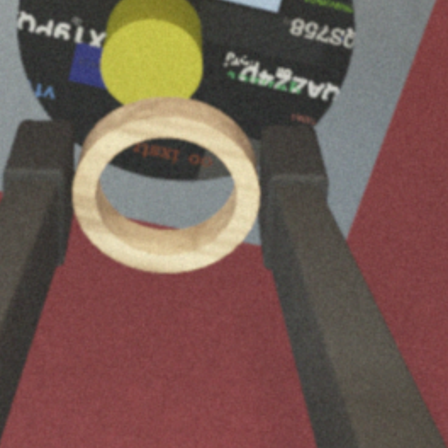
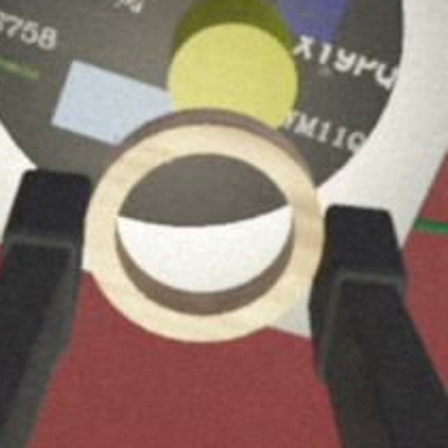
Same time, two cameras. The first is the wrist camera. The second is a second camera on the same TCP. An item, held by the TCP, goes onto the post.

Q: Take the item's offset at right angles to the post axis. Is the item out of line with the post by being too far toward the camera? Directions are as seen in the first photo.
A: Yes
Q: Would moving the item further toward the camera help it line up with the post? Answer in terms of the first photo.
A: No
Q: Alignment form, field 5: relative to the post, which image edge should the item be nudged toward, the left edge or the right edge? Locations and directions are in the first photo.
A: Left edge
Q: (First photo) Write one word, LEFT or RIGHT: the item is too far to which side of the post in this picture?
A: RIGHT
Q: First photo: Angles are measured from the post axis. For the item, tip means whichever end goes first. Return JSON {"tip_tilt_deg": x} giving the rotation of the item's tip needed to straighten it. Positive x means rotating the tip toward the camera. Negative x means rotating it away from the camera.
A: {"tip_tilt_deg": -3}
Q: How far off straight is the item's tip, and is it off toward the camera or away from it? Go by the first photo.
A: 3°, toward the camera
